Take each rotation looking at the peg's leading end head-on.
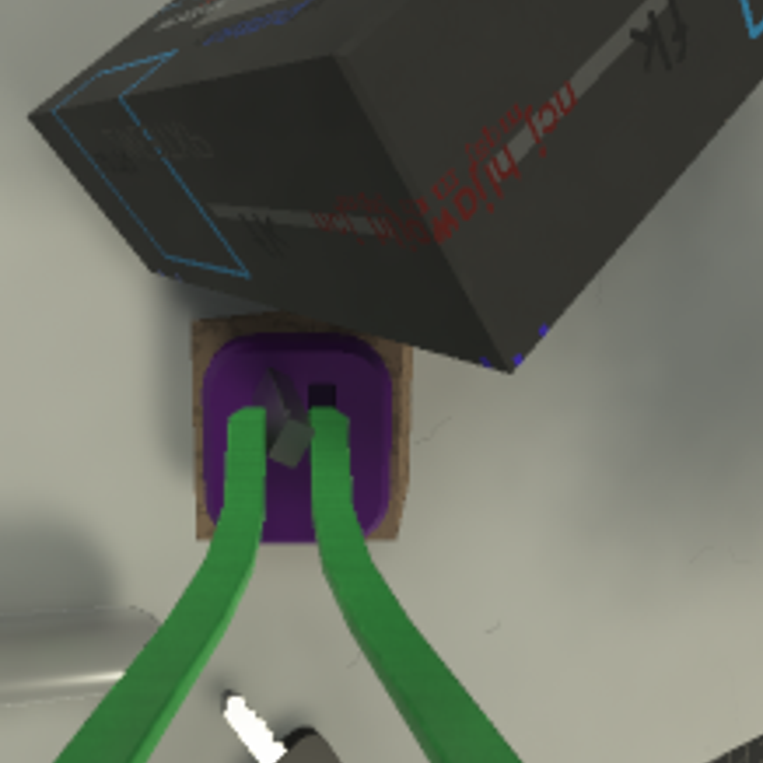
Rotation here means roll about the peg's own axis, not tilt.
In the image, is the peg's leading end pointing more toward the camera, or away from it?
Away
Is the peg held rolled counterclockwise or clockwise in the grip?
Counterclockwise
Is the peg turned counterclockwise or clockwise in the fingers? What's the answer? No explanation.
Counterclockwise
